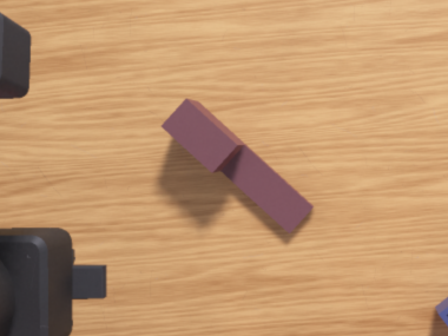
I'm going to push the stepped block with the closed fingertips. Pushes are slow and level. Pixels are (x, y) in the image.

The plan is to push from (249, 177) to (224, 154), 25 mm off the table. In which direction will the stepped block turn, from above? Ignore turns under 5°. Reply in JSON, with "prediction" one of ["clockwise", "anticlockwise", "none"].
{"prediction": "none"}
